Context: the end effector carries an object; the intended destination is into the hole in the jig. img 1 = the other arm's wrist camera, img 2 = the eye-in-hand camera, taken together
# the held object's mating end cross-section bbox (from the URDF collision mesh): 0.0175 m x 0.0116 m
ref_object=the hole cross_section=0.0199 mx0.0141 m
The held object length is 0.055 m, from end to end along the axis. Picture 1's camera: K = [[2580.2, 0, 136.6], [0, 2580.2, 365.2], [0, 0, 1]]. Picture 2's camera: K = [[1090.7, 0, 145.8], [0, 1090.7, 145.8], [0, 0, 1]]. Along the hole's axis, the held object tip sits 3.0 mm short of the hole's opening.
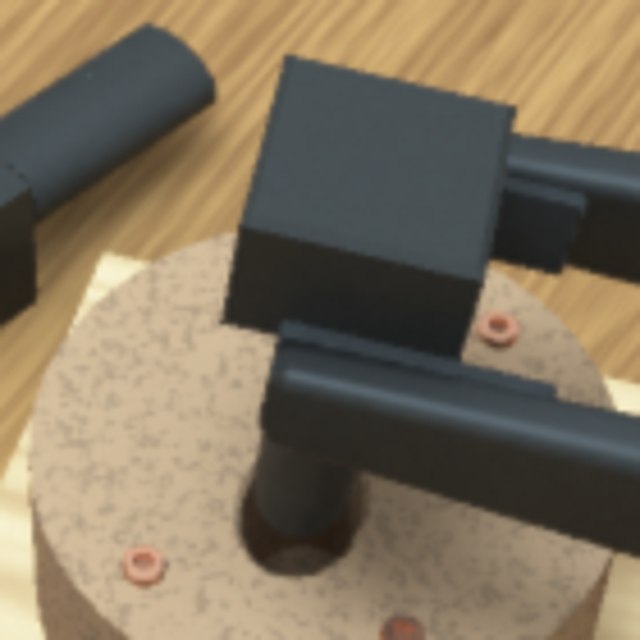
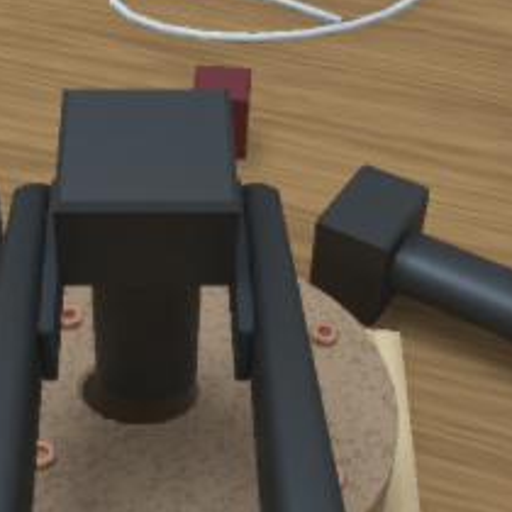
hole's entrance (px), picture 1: (302, 504)
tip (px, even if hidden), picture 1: (302, 479)
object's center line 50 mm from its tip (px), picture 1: (374, 194)
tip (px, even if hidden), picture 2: (146, 375)
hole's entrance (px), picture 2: (138, 388)
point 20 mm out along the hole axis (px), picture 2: (136, 308)
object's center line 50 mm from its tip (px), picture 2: (146, 169)
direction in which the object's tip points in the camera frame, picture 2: [0.00, 0.72, 0.69]
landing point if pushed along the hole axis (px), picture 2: (146, 386)
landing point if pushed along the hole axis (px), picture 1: (301, 494)

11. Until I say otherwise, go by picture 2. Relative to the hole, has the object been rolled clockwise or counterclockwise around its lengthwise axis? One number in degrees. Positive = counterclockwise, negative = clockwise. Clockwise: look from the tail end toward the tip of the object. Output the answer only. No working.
5.6

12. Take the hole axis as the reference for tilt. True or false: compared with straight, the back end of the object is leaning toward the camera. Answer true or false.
true

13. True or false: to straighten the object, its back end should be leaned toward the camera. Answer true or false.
false

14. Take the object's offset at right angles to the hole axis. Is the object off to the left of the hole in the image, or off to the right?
It's off to the right.

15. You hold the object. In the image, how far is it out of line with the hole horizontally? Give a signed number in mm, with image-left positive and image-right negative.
-1.5 mm

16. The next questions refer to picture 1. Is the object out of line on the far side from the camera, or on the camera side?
On the far side from the camera, 1.5 mm.

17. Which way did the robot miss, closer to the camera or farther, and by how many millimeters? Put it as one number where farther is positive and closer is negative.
+1.5 mm
